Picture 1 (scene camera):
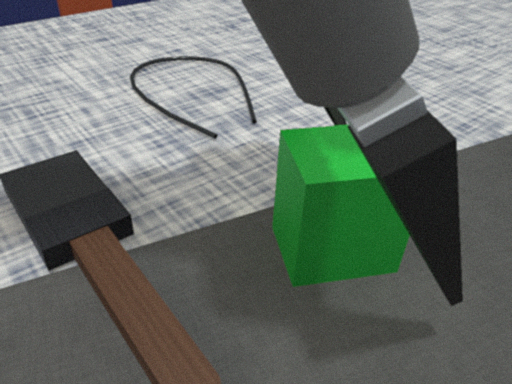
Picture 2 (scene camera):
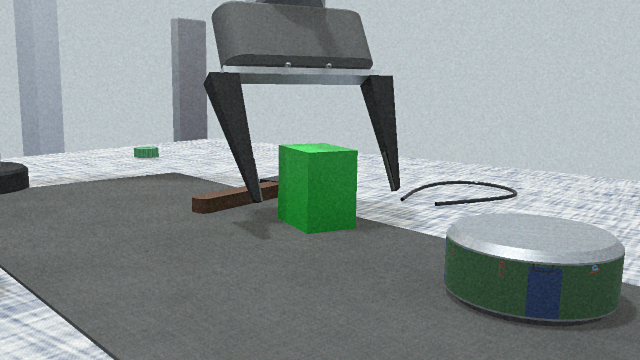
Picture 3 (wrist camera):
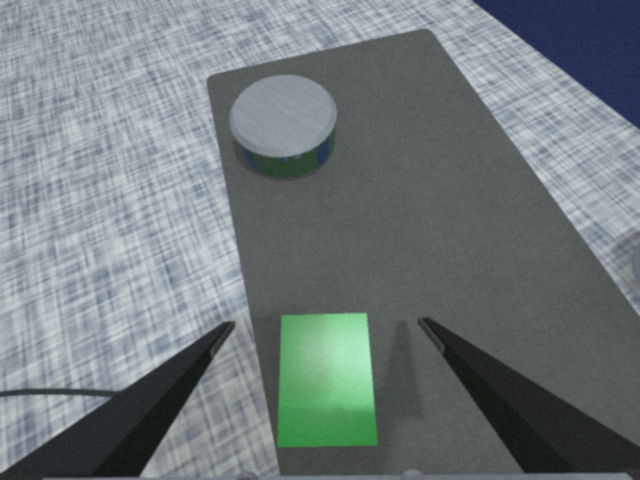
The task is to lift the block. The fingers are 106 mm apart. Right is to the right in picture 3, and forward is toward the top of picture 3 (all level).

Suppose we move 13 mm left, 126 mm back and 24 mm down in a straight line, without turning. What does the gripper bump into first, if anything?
The paintbrush
